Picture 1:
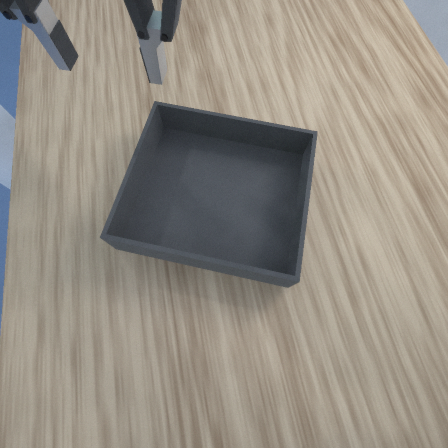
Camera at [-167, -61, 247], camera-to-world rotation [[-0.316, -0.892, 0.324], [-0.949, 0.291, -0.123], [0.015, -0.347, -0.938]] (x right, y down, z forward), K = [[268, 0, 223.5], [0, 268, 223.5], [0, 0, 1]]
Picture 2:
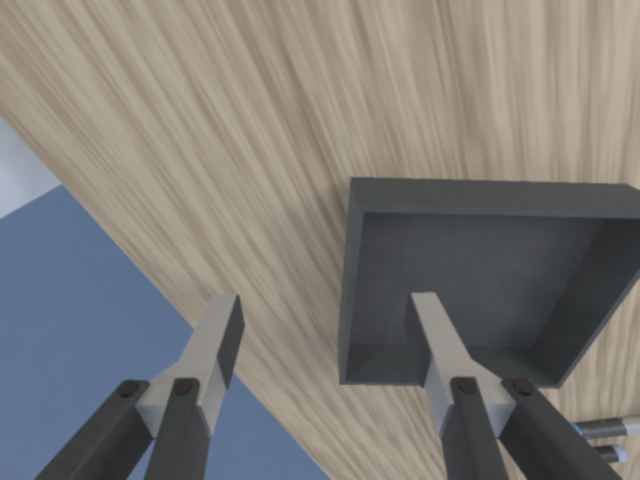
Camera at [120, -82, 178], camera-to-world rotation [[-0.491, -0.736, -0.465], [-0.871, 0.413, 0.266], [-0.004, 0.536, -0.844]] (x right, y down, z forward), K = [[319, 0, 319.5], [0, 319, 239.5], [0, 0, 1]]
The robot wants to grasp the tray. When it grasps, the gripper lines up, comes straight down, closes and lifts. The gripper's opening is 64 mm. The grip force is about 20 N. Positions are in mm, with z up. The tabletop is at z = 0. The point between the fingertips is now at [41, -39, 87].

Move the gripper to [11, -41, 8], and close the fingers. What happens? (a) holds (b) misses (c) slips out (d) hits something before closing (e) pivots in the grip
a

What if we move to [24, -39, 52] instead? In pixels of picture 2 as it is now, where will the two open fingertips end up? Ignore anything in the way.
[277, 282] and [402, 281]

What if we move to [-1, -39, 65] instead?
[301, 331] and [426, 330]
